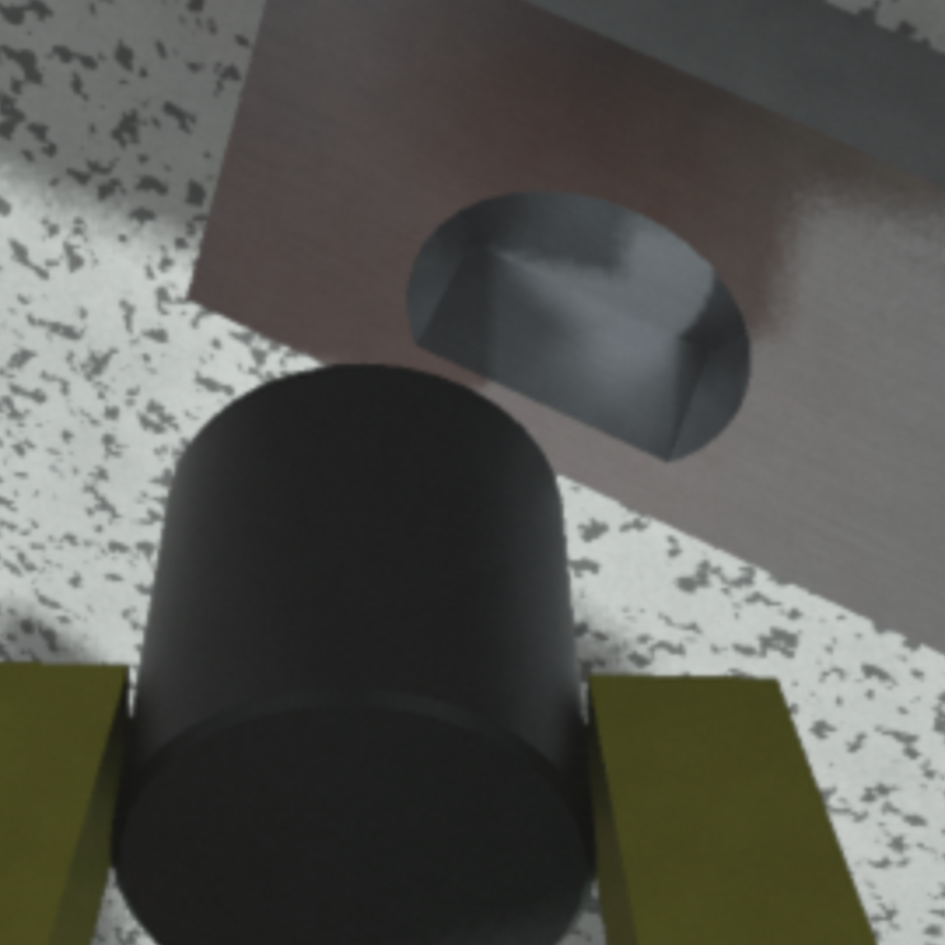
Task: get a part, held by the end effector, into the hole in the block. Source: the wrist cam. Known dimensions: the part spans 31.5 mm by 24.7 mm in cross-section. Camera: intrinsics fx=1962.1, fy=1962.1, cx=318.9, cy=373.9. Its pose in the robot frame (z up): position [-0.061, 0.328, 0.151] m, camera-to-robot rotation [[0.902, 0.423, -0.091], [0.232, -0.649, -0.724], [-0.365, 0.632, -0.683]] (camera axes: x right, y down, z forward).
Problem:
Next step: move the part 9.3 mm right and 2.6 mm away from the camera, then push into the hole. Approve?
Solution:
Not yet. Tilt the part's rear end 16° left and 13° away from the camera, pivoting on its leading end. Turn it 17° clockwise, as seen from its rear end. Then make that move, and guide it straight in.
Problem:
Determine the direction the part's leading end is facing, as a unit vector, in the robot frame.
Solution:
[-0.28, -0.21, -0.94]
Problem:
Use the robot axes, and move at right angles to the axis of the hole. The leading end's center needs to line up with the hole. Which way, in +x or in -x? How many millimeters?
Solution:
+x, 9.3 mm
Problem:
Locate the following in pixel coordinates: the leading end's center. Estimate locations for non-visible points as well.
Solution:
[364, 521]
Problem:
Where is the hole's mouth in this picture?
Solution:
[573, 337]
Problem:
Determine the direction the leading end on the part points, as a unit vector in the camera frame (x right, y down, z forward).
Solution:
[0.04, -0.57, 0.82]
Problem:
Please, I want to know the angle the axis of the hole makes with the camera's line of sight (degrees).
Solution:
43°
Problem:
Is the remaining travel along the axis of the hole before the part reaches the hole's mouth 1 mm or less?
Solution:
No
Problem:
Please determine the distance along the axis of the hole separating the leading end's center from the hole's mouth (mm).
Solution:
32.7 mm
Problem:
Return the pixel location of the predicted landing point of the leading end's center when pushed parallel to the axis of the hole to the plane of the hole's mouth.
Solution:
[490, 275]
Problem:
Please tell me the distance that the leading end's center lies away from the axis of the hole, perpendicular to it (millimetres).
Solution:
9.6 mm
